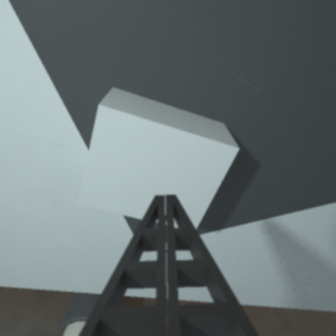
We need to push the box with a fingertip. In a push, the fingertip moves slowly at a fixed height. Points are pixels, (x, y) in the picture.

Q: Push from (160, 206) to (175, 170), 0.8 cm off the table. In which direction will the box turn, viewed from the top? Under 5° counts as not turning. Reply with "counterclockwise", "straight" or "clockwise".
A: counterclockwise
